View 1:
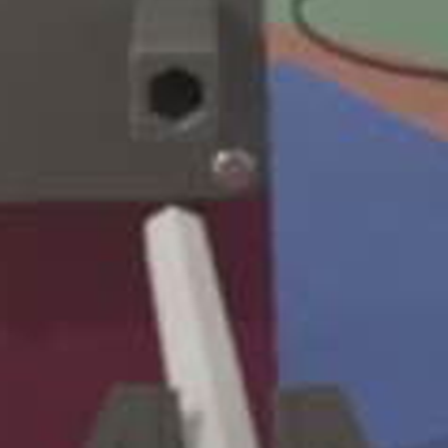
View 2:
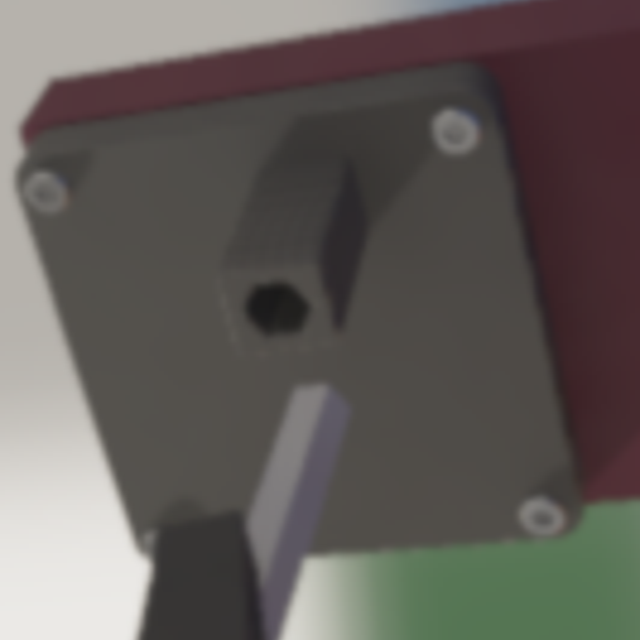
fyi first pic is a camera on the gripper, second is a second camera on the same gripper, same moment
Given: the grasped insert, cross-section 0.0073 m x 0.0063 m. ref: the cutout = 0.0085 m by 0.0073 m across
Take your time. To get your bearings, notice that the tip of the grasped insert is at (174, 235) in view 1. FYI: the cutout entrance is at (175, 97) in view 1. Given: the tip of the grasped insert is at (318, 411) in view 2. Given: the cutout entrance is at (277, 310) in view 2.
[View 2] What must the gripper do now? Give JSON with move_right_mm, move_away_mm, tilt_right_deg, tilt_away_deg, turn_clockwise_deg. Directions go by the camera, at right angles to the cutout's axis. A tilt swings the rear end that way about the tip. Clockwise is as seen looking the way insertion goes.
{"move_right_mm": -7.7, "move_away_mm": 3.8, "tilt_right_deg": 2, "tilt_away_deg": 6, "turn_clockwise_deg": 0}
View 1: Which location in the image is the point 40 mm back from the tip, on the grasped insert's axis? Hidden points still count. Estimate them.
(214, 431)
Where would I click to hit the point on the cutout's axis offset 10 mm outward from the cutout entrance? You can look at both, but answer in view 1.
(174, 124)
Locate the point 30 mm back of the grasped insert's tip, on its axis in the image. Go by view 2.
(271, 556)
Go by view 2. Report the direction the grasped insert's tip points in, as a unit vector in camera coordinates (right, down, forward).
[0.24, -0.35, 0.90]
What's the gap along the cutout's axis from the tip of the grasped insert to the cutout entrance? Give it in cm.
2.35 cm
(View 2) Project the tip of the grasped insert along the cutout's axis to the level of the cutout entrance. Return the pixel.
(347, 302)
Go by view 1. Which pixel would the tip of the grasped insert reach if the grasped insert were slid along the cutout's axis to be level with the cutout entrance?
(176, 159)
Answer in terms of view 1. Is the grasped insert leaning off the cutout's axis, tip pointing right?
No
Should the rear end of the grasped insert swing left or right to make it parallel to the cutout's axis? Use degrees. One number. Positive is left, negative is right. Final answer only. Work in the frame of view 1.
6
